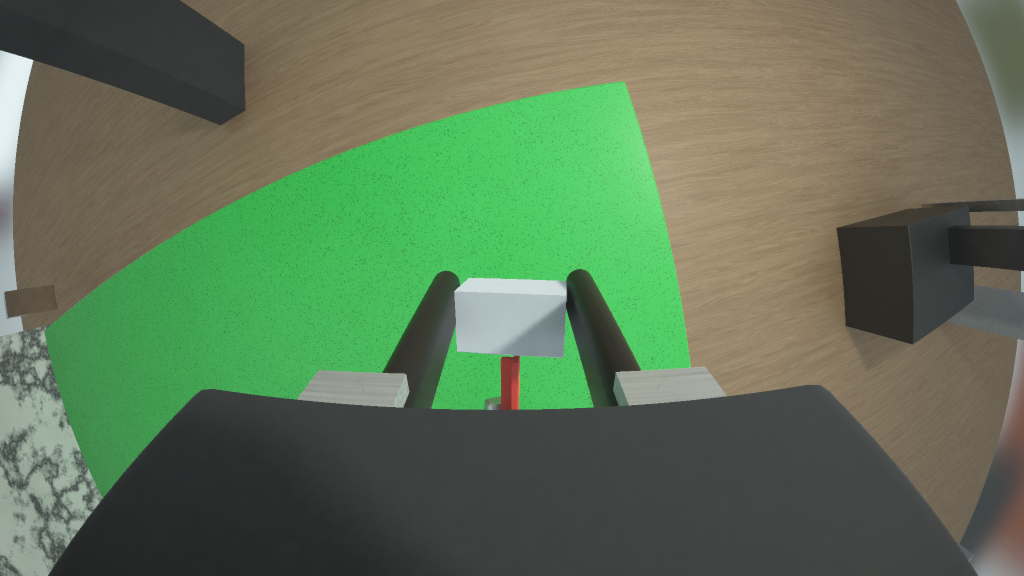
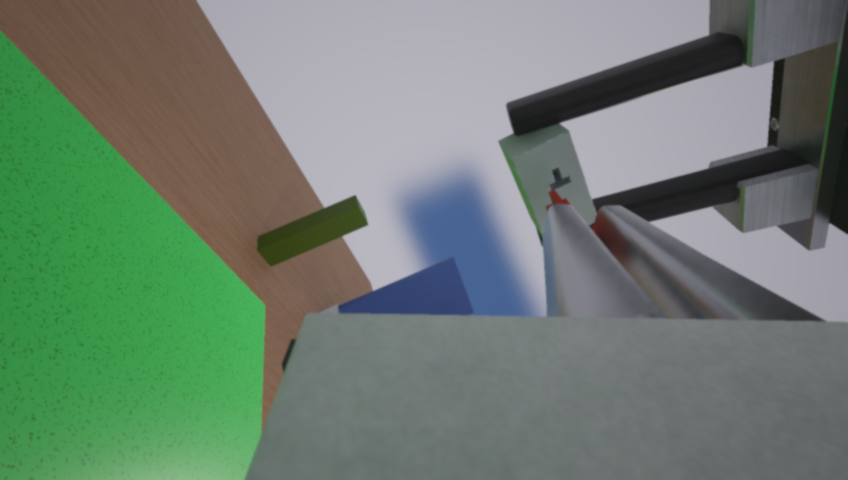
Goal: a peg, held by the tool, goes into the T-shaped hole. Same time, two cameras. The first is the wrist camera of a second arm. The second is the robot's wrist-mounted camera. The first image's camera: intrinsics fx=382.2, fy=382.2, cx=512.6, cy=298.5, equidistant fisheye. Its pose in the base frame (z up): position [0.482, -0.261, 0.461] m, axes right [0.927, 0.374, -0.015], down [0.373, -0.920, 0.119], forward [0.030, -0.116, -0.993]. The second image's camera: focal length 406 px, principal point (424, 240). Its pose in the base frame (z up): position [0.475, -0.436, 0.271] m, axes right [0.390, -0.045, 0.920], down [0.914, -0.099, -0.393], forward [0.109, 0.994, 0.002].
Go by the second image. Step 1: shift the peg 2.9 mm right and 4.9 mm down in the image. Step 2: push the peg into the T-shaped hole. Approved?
No. That move goes the wrong way. Shift the peg 2.9 mm right and 4.9 mm up in the image. Then guide it straight in.
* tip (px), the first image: (510, 357)
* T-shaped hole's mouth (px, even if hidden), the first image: (500, 345)
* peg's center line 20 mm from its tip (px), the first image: (509, 400)
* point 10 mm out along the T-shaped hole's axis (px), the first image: (500, 369)
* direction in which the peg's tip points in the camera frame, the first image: [0.01, -0.95, -0.30]
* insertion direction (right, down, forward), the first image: [0.00, -0.96, -0.28]
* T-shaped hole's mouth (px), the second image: (558, 177)
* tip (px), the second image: (554, 199)
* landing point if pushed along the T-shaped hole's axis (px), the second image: (548, 191)
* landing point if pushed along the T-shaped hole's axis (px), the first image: (510, 341)
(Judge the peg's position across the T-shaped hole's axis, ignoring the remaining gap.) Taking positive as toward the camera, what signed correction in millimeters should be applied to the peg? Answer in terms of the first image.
+4.2 mm
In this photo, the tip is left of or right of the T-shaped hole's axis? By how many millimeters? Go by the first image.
right, 3.8 mm
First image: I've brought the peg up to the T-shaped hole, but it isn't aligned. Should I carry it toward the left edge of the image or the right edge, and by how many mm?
The left edge, 3.8 mm
